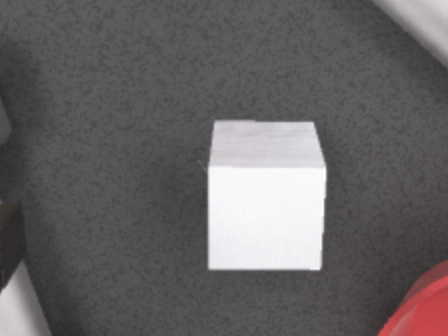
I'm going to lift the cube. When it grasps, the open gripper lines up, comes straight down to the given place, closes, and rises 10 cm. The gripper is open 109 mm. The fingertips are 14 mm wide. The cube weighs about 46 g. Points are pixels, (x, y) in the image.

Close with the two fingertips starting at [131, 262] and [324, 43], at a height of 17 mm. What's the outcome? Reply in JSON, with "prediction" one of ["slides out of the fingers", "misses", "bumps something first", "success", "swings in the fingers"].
{"prediction": "slides out of the fingers"}
